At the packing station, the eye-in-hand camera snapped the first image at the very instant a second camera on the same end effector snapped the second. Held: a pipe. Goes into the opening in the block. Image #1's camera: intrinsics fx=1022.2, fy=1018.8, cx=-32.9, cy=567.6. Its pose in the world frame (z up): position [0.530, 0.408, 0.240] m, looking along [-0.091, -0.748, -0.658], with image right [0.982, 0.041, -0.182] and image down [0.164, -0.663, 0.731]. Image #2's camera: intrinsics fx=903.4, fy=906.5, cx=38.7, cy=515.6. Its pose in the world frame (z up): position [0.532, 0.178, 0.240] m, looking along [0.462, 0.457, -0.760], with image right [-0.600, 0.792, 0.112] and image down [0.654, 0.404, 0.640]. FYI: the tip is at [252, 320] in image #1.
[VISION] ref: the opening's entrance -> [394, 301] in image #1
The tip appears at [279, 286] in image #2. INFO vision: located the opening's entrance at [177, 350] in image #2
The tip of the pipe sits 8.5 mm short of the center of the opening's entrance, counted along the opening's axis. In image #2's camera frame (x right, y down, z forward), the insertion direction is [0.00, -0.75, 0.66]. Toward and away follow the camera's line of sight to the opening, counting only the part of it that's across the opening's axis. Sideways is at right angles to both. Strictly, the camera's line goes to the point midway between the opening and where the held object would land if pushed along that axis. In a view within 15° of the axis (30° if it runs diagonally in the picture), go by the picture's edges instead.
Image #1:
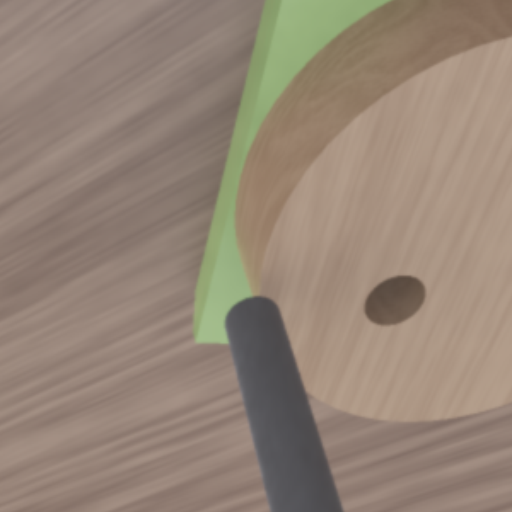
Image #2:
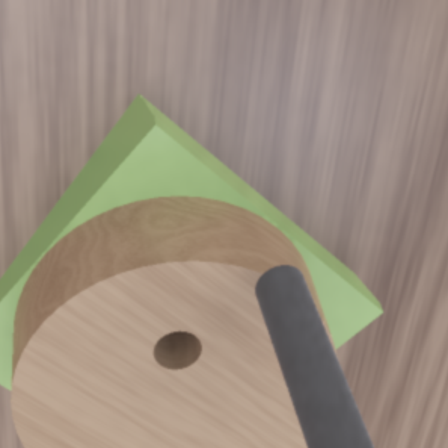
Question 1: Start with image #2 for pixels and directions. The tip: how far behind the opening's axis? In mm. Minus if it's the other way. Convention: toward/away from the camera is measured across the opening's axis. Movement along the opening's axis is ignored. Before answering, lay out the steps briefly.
Image #2: tip at [279, 286], opening at [177, 350]
Image #1: tip at [252, 320], opening at [394, 301]
Let g be the gap along the axis, d the offset away from image #2's camera, and s the offset to the right in image #2
s ≈ 25.9 mm
In image #2 it looks -9.8 mm out along the axis: 0.63 g + 0.77 d - 0.07 s = -9.8
In image #1 it looks -9.6 mm out along the axis: 0.64 g - 0.23 d - 0.73 s = -9.6
Solving: g = 8.4 mm, d = -17.2 mm
Answer: -17.2
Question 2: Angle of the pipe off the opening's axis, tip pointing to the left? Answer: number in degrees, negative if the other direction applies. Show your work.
Tip at [279, 286]
50 mm back along its center line: [337, 440]
If it were straight, that would be at [326, 443]
The difference has a component of 11.7 px to the right
At about 5.65 px/mm, that's 11.7 / 5.65 = 2.1 mm
Its rear end leans asin(2.1 / 50) = 2° that way, so its tip points to the left
Answer: 2
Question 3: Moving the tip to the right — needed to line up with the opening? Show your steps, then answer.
Tip at [279, 286], opening at [177, 350]
Gap along the axis ≈ 8.5 mm
Pushed straight in, it lands at [273, 264]
Its miss has a component of 111.7 px to the right
Scale that way ≈ 4.31 px/mm
Offset = 111.7 / 4.31 = 25.9 mm
Answer: no
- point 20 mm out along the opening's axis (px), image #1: [424, 360]
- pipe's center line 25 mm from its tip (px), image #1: [274, 397]
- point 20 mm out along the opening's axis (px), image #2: [186, 404]
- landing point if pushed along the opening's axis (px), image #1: [244, 295]
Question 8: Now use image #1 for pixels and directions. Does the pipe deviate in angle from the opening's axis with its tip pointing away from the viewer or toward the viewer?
away
